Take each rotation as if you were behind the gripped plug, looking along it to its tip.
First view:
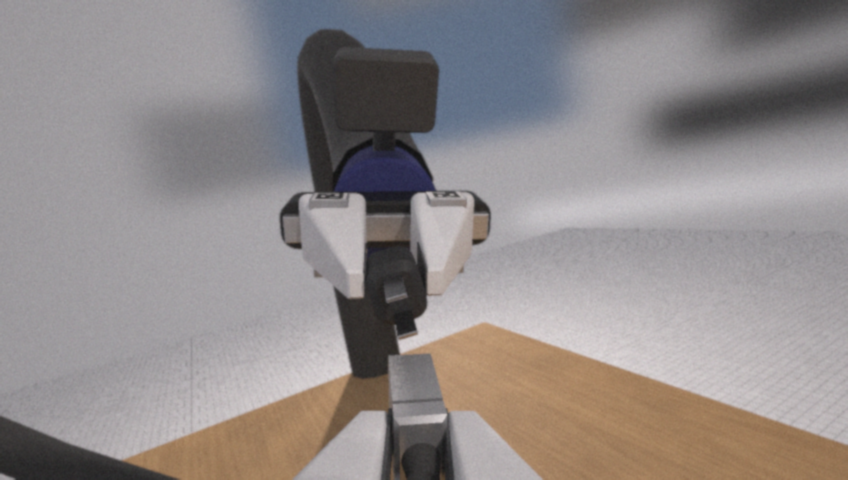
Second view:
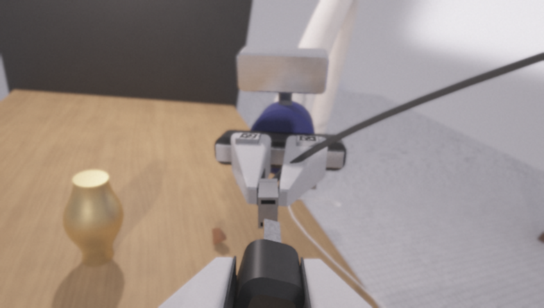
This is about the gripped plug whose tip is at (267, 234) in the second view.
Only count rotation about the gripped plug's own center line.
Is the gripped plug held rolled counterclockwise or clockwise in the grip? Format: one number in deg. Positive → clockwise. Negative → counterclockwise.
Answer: 15
